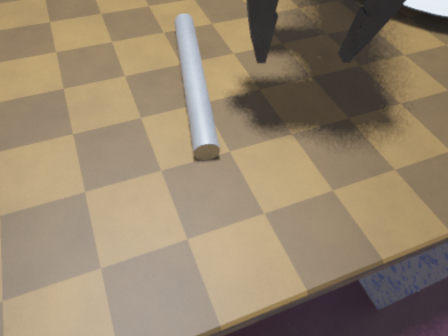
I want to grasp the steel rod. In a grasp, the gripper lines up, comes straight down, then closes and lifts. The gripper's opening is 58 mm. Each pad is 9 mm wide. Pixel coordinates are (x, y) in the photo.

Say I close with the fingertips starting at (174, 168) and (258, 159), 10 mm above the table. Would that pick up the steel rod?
No.
